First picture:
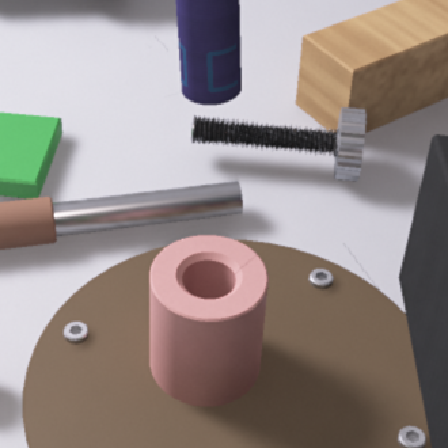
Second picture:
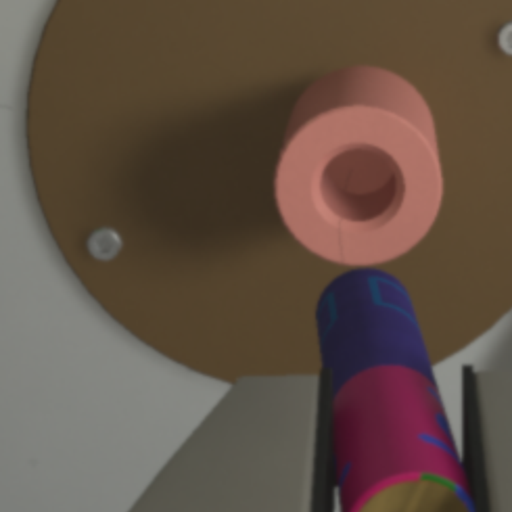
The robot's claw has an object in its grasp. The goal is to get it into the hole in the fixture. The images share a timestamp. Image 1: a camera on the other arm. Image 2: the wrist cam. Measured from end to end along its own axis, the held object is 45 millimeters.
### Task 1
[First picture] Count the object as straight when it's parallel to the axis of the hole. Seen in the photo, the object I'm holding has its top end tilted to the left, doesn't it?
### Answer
Yes
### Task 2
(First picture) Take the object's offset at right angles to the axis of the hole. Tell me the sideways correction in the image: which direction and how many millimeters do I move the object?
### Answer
Right, 1 mm
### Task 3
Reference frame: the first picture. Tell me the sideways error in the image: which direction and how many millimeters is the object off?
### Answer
Left, 1 mm
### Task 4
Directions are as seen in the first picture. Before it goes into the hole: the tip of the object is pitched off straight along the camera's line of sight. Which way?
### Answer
Toward the lens
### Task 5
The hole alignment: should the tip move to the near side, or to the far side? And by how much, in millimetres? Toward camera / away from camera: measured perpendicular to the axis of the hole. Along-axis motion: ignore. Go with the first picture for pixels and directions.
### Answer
near side, 1 mm
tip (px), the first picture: (211, 90)
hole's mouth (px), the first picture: (209, 275)
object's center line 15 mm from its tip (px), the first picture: (208, 13)
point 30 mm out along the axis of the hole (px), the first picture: (214, 160)
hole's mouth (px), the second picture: (358, 188)
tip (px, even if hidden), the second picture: (363, 311)
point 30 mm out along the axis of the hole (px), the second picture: (353, 263)
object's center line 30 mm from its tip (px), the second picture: (393, 447)
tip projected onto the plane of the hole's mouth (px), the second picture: (368, 187)
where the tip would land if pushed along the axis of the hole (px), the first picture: (203, 271)
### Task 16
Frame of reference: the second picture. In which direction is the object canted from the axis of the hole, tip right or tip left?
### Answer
left
